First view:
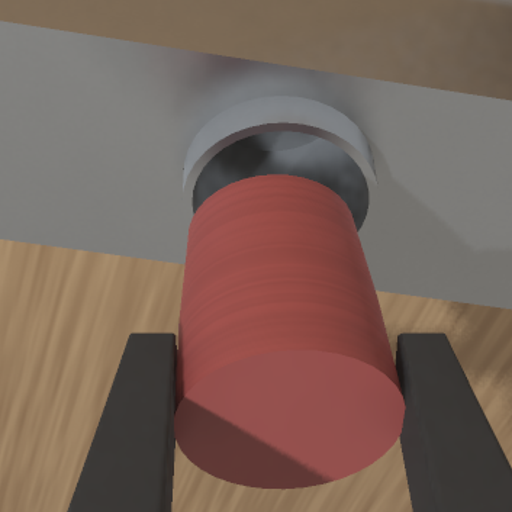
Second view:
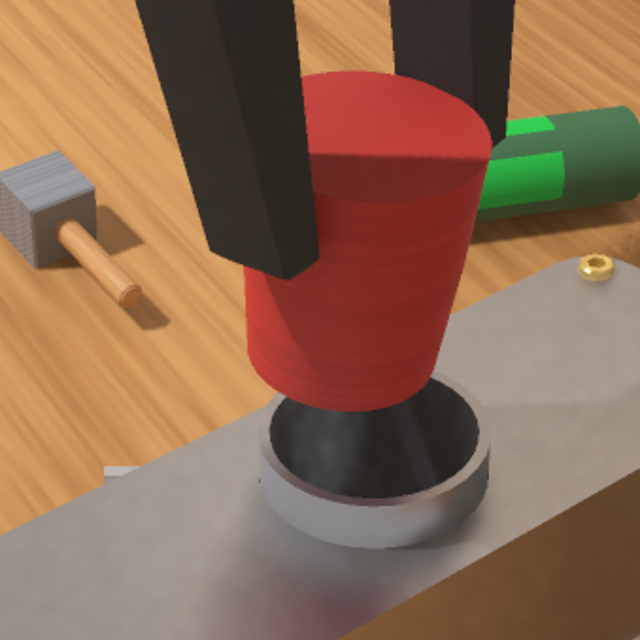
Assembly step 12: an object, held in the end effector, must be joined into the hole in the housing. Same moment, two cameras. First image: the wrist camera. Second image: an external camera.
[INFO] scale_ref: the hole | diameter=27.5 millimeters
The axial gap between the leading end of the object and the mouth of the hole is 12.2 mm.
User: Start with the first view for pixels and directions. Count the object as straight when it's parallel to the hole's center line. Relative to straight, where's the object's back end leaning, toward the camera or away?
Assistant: It's leaning away from the camera.

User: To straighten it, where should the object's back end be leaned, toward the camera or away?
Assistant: It should be leaned toward the camera.

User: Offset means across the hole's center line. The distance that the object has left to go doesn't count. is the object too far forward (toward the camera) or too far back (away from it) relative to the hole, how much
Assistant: too far forward, 4.0 mm

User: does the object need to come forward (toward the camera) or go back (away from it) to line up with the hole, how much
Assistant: back, 4.0 mm

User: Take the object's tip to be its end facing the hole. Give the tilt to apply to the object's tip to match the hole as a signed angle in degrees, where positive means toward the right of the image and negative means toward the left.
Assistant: +2°

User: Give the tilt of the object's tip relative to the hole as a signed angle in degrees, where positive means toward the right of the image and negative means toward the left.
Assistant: -2°
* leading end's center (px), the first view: (271, 235)
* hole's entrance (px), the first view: (280, 203)
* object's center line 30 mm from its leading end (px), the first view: (288, 409)
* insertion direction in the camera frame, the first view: [0.00, -0.56, 0.83]
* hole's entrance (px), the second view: (373, 429)
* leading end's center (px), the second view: (341, 350)
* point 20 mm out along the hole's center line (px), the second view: (374, 305)
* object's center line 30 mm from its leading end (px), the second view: (365, 148)
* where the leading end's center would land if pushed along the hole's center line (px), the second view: (341, 424)
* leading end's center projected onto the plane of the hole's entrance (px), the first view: (268, 183)

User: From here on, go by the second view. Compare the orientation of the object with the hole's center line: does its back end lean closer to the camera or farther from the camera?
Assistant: closer

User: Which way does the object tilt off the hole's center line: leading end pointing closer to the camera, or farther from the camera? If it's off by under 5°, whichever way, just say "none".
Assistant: none
